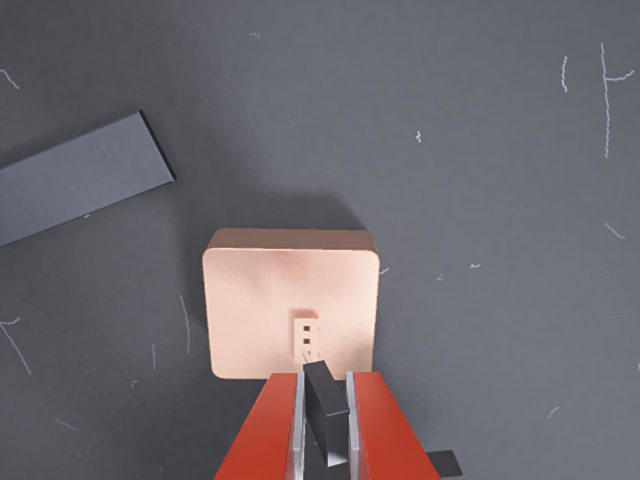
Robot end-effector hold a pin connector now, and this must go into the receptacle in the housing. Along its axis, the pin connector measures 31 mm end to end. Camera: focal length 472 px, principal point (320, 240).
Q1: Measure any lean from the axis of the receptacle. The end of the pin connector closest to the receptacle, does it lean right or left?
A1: It leans left.
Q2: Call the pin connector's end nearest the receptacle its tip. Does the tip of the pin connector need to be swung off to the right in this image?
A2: Yes.
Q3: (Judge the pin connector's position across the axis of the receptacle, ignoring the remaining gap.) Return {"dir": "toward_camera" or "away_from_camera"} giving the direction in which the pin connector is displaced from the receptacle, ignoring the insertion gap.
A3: {"dir": "toward_camera"}
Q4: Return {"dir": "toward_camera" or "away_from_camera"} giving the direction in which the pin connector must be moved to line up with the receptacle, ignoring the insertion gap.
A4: {"dir": "away_from_camera"}
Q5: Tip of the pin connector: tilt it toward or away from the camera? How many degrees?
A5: Toward, 2°
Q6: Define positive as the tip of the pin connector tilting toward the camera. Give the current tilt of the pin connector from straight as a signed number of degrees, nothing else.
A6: -2
